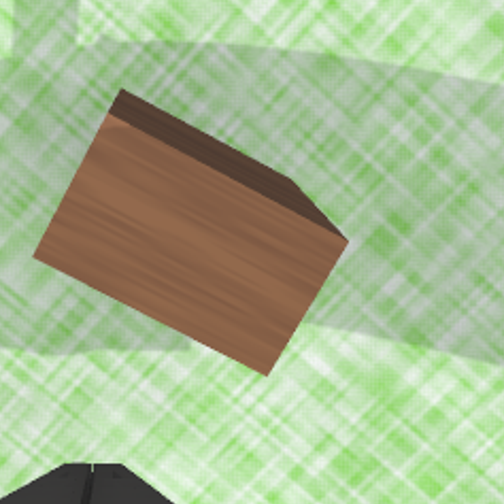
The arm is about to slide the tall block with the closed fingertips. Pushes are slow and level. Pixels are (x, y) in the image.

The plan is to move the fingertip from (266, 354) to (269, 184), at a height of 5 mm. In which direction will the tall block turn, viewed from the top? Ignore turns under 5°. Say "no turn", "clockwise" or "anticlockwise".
anticlockwise
